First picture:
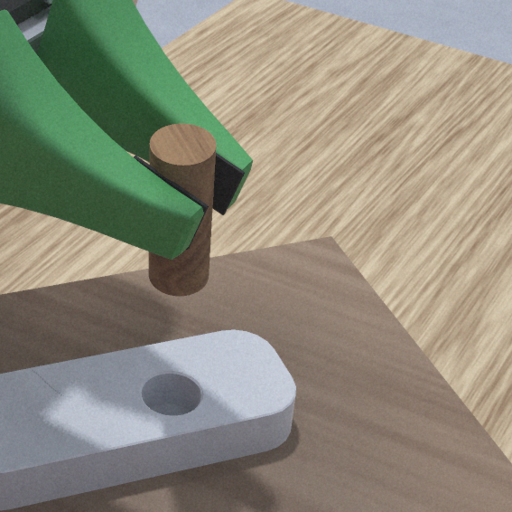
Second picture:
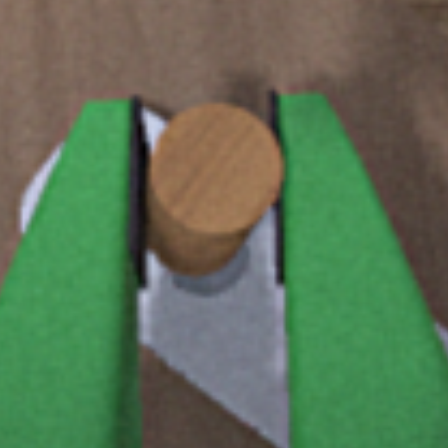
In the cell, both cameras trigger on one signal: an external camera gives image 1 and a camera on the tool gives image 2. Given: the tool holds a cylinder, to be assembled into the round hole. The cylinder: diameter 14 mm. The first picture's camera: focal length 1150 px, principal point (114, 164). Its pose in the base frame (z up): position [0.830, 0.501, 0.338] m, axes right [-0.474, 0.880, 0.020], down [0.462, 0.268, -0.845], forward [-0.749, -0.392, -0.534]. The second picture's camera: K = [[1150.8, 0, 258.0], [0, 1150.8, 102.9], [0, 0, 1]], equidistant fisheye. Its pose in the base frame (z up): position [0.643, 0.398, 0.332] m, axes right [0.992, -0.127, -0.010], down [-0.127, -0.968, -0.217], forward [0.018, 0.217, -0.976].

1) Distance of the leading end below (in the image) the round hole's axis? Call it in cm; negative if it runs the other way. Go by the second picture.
-0.02
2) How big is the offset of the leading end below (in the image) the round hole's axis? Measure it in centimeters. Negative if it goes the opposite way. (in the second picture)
-0.02
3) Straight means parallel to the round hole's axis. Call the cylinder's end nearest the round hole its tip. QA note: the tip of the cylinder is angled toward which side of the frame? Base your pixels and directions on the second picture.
Left
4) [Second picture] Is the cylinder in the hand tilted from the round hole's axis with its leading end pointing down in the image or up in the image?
down
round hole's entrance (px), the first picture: (171, 392)
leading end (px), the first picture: (178, 274)
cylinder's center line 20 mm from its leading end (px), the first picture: (180, 210)
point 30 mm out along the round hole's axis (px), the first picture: (177, 298)
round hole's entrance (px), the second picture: (205, 252)
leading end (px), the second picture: (193, 226)
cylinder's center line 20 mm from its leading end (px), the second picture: (204, 200)
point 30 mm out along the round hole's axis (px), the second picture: (194, 233)
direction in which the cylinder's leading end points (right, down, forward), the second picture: [-0.12, 0.27, 0.96]
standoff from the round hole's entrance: 3.74 cm
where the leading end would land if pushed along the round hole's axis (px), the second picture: (208, 251)
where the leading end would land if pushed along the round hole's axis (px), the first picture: (171, 393)
